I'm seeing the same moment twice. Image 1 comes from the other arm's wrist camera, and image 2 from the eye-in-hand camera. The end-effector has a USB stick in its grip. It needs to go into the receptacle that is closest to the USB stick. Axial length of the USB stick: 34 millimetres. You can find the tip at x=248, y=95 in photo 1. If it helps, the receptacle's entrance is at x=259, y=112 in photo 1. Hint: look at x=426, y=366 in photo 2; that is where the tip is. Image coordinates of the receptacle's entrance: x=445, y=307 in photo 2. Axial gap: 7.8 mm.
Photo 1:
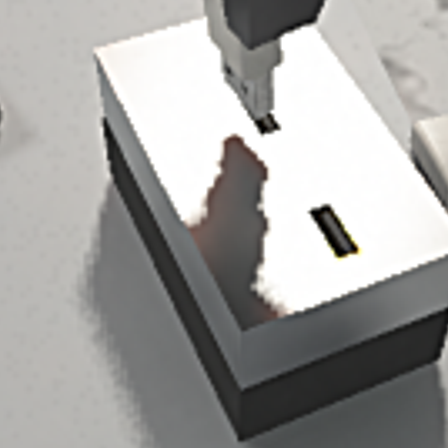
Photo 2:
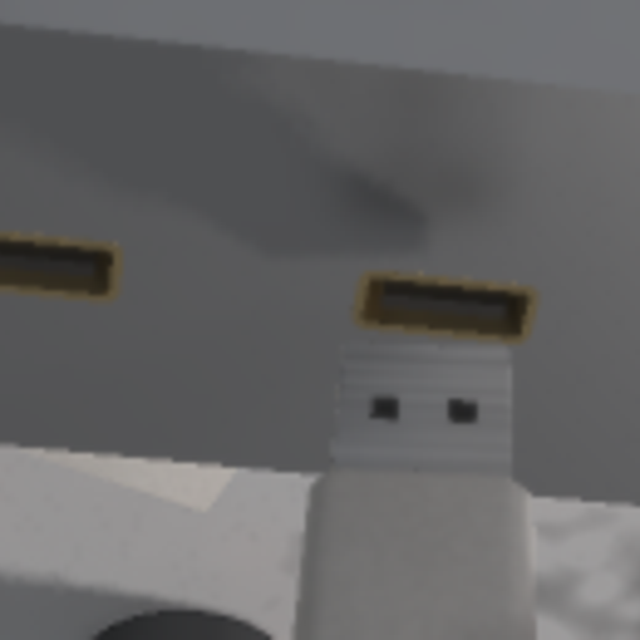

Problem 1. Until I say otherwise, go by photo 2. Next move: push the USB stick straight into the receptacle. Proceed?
Not yet. Swing the USB stick's back end 2° to the right and 6° away from the viewer, pivoting on its tip. Roll it 8° clockwise, as seen from its back end. Shift the USB stick 1.5 mm to the right and 3.4 mm away from the viewer. Then slide it straight in.
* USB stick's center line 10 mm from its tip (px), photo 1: x=245, y=58
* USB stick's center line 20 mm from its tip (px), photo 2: x=415, y=635
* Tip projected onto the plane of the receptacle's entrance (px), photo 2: x=425, y=275
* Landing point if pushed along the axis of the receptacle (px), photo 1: x=248, y=124
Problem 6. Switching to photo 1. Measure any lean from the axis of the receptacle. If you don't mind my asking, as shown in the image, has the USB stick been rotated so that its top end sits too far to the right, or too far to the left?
Its top end sits 3° too far to the left.
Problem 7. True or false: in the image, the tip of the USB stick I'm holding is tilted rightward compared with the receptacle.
True
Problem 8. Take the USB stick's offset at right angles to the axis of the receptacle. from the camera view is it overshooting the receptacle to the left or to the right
to the left
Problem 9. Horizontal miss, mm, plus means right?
-2.0 mm
